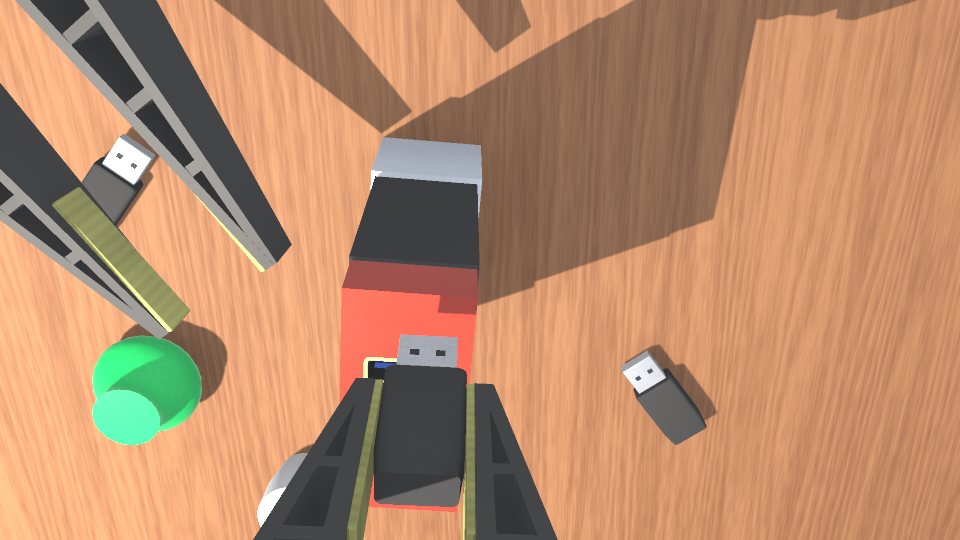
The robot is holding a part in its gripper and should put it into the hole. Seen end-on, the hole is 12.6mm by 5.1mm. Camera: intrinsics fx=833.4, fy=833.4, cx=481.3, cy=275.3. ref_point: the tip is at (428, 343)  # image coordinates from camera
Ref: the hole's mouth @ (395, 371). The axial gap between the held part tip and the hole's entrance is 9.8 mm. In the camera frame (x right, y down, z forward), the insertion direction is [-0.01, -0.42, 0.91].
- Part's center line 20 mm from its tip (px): (423, 409)
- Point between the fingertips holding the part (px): (424, 403)
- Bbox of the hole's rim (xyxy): [367, 360, 424, 383]
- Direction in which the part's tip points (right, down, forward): [0.00, -0.56, 0.83]
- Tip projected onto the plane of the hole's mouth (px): (430, 321)
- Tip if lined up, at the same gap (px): (391, 395)
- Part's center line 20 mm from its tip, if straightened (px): (424, 396)

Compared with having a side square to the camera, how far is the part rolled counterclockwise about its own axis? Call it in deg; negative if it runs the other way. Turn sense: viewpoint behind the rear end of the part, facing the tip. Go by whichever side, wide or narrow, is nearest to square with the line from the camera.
2

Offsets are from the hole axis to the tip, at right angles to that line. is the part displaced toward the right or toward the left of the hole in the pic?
toward the right

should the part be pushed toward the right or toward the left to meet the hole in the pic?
toward the left

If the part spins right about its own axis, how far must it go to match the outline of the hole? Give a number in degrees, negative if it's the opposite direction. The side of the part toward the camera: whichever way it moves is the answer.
1

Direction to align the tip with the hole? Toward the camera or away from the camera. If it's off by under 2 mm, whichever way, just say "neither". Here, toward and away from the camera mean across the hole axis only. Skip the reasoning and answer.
Away

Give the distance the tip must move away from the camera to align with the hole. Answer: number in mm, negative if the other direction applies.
13.8

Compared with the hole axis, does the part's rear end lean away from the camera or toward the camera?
Away

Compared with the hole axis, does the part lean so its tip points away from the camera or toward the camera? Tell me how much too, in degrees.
9 degrees toward
